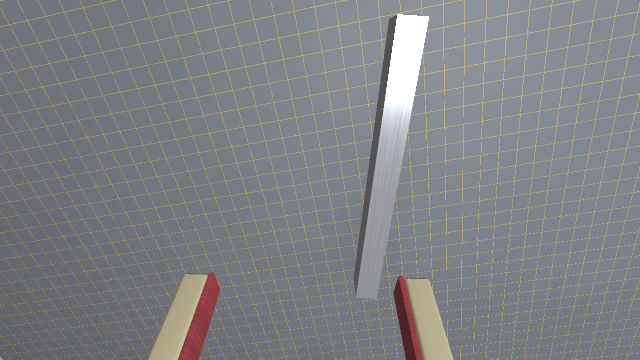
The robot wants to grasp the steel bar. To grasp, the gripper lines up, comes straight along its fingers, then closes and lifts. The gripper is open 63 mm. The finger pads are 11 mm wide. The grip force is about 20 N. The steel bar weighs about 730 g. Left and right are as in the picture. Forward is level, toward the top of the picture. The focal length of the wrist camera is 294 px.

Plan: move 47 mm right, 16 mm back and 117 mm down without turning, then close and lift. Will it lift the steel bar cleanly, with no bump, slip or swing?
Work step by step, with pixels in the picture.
Open fingertips: [337, 185] and [423, 186]
Their height above the table: 19 mm
Way in: clear.
The fingers overlap it by 7 mm from their tips.
Width at the pads: 18 mm
Once gripped, the pads press on it head-on.
Weight: about 730 g
Center of mass: [382, 179]
The pads can hold that.
Answer: Yes
